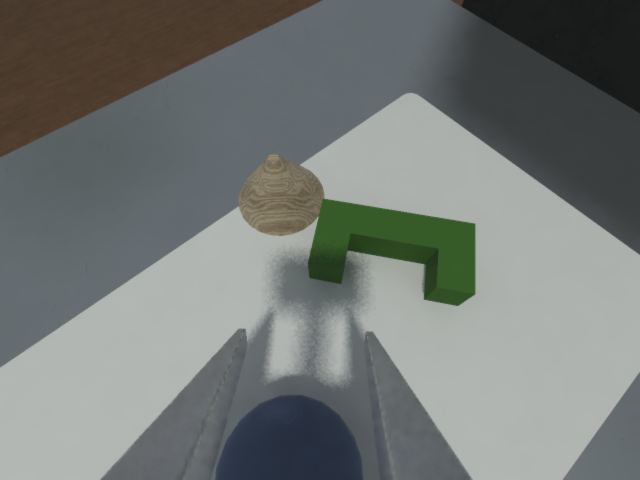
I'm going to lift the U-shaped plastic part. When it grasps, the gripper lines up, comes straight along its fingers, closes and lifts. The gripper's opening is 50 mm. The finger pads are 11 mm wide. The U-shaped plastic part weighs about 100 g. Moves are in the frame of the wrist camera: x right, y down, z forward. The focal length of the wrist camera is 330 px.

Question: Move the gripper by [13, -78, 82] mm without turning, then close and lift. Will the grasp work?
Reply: No

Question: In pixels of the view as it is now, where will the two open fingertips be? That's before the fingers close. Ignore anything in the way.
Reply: [293, 185] and [368, 186]

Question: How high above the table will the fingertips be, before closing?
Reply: 48 mm

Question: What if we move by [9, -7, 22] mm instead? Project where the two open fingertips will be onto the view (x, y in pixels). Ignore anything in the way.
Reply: [274, 310] and [376, 312]

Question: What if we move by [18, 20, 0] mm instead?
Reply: [288, 383] and [406, 386]

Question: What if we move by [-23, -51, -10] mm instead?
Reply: [183, 214] and [310, 216]

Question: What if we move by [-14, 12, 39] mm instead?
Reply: [236, 337] and [328, 340]

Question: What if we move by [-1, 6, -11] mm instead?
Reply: [237, 360] and [365, 363]

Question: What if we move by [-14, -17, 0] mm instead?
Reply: [213, 296] and [331, 298]

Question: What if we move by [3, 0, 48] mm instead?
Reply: [270, 312] and [358, 314]

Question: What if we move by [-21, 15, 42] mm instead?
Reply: [225, 341] and [315, 343]
